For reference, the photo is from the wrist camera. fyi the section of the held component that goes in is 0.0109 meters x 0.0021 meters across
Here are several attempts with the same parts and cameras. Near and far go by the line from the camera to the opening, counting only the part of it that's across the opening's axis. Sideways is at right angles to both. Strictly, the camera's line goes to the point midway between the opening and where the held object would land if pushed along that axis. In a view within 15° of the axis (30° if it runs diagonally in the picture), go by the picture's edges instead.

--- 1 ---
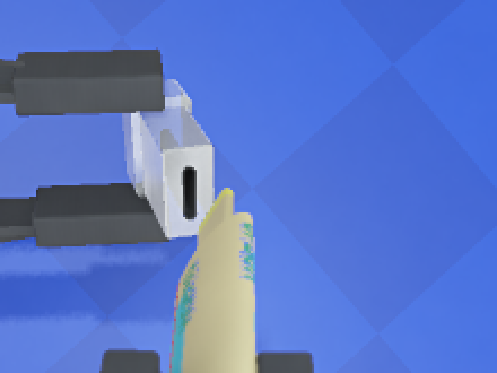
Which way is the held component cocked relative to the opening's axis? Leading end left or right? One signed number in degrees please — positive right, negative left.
+16

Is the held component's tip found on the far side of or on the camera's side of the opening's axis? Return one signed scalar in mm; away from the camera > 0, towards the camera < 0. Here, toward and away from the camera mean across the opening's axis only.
-1.5

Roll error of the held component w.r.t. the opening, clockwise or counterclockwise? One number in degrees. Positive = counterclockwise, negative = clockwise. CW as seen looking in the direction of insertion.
-31

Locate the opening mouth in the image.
(189, 193)

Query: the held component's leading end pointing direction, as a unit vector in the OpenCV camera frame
[0.00, -0.66, 0.75]

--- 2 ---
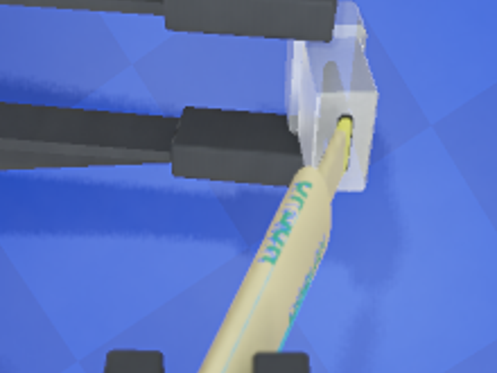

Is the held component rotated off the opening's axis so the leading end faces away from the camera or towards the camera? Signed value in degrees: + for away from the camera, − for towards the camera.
-3

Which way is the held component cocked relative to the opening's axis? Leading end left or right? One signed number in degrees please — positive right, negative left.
+27

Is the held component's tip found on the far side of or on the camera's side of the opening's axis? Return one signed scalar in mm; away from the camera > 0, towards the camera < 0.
-1.4

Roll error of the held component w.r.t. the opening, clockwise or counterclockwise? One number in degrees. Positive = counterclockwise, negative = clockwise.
+1

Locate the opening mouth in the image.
(342, 145)

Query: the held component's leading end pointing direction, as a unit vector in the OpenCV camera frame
[0.36, -0.80, 0.48]

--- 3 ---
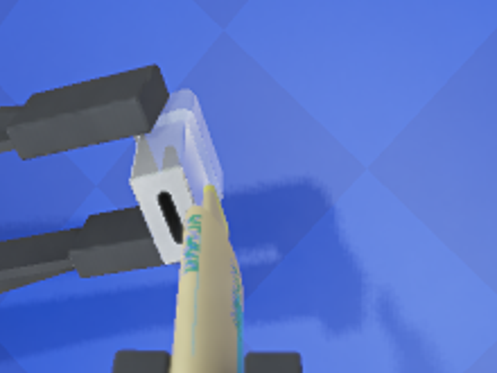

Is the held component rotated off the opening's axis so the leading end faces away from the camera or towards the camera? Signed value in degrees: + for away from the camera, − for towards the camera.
0

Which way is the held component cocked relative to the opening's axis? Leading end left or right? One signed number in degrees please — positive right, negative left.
0

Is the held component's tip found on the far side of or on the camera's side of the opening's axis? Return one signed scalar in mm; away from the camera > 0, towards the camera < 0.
-3.3

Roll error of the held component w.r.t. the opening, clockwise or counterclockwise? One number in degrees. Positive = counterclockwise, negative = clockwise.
-1

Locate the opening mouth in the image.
(172, 218)

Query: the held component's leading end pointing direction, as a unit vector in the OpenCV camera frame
[0.00, -0.66, 0.75]

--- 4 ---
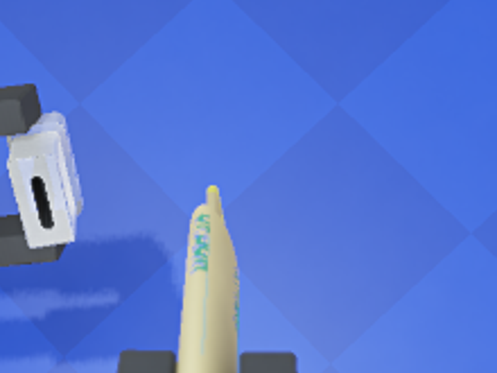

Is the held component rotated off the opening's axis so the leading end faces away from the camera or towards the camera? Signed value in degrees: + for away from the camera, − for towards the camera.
-9

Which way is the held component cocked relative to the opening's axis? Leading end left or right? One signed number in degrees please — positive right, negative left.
+10

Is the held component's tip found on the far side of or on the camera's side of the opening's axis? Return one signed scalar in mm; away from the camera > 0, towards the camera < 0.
-2.8

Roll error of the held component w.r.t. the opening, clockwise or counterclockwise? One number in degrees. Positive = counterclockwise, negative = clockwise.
+3

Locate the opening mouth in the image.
(42, 203)

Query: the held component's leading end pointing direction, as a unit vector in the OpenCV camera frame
[0.00, -0.66, 0.75]

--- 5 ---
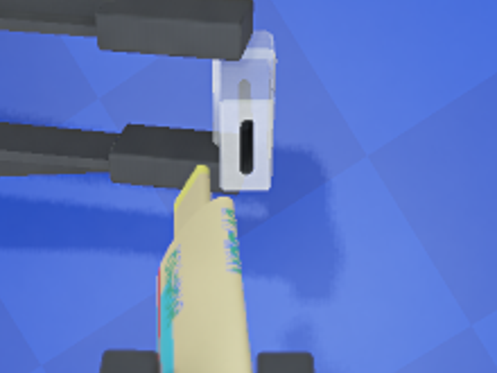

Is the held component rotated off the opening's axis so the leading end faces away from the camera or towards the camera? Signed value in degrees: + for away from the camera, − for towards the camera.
-3

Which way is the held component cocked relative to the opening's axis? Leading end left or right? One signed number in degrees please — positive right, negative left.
-3

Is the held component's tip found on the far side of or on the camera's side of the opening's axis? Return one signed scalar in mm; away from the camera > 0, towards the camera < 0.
-0.5

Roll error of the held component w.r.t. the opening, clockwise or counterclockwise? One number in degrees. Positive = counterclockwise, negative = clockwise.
-31

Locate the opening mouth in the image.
(246, 147)

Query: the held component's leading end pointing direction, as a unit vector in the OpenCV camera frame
[-0.07, -0.72, 0.69]

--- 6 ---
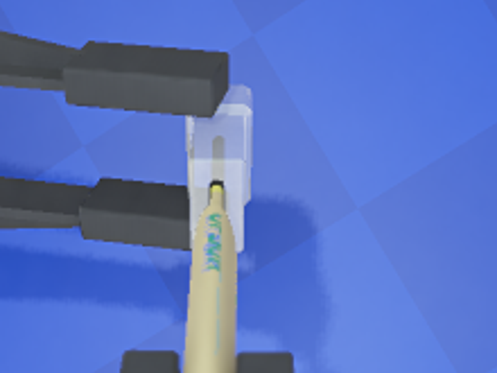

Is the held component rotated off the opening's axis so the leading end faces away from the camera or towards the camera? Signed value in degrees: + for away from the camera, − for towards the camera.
0

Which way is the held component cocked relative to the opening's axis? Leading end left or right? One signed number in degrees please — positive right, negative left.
0

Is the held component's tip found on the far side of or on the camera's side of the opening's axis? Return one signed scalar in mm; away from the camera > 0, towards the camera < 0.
0.0

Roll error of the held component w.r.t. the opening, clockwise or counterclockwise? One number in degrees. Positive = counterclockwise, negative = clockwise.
0

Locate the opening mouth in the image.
(217, 208)

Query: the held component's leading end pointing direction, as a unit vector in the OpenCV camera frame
[0.00, -0.66, 0.75]

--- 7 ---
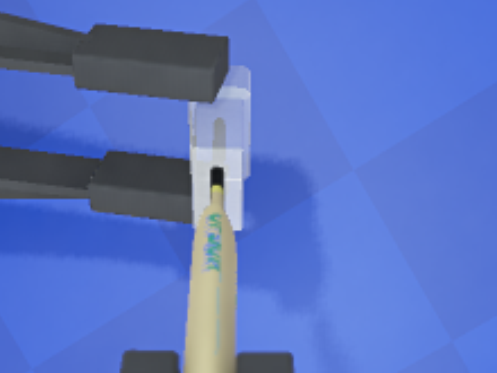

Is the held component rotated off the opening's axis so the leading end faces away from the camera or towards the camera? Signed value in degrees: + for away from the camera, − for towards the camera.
+5

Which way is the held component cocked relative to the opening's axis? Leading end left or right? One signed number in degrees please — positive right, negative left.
0

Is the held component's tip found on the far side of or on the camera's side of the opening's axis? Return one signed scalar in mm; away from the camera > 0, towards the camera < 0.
-4.6

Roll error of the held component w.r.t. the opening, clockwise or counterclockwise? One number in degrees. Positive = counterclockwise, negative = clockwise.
0

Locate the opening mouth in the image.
(217, 191)

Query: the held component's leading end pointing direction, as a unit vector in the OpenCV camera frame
[0.00, -0.66, 0.75]

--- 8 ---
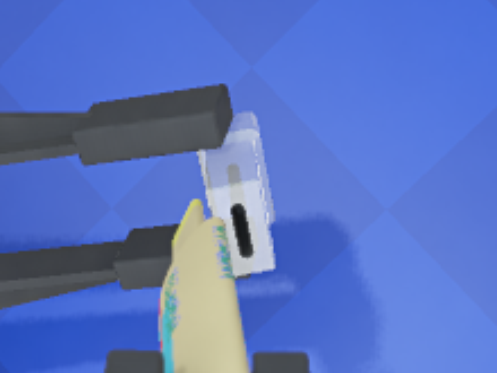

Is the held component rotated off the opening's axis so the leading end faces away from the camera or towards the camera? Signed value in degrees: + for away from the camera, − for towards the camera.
-1

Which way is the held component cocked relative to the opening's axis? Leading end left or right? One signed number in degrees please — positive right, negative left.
-2

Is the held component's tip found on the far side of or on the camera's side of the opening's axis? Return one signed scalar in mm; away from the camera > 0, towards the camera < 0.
-2.8

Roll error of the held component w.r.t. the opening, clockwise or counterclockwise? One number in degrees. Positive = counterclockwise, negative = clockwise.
-37

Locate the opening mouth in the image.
(242, 231)

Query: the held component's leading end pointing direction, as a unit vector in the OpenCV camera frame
[-0.09, -0.62, 0.78]
